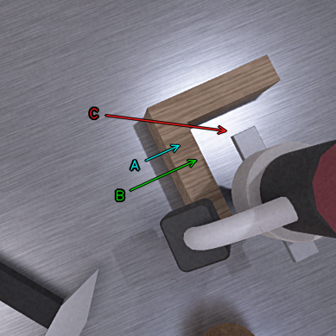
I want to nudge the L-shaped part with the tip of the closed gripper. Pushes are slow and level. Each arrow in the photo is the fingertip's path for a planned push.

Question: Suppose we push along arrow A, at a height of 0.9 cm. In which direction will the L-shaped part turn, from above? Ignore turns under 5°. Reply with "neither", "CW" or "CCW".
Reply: neither
